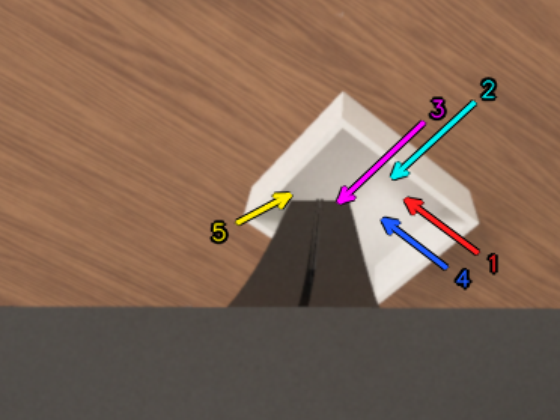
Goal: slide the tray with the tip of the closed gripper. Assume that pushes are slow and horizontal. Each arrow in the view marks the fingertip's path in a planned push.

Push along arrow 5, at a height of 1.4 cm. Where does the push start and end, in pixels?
From (238, 222) to (288, 195)

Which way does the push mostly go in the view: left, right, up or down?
right

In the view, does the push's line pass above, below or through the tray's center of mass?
Above it

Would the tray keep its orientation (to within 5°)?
No.
